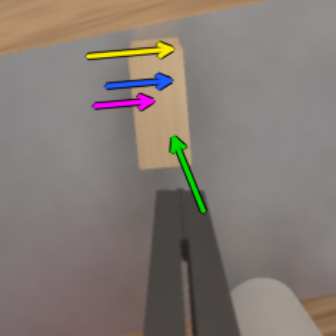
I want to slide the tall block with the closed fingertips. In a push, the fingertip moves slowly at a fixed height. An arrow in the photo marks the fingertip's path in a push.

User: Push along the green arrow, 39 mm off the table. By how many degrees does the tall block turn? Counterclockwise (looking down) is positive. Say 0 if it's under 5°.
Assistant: 0
